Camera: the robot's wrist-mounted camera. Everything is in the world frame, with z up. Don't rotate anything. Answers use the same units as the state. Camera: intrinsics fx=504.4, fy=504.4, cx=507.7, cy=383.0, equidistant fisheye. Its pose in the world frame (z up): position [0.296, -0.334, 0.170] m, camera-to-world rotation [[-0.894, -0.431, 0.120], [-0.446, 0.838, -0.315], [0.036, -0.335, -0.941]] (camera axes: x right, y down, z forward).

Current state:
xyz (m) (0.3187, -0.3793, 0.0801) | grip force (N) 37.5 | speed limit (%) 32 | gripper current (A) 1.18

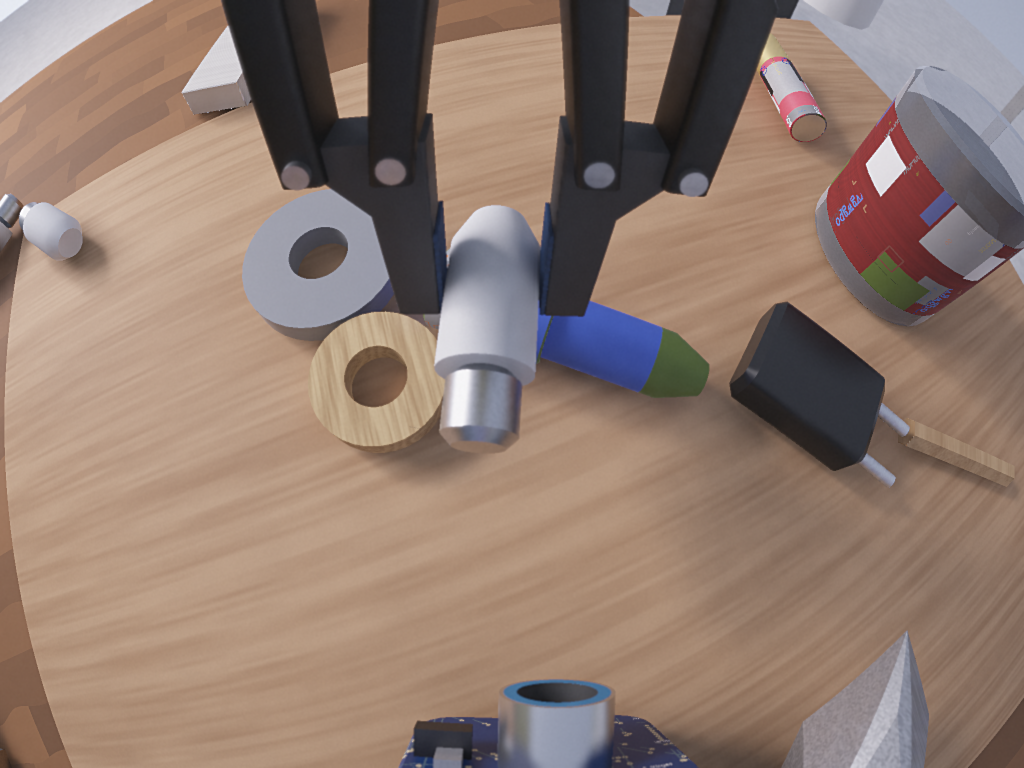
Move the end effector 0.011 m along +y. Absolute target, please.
(0.3187, -0.3683, 0.0801)
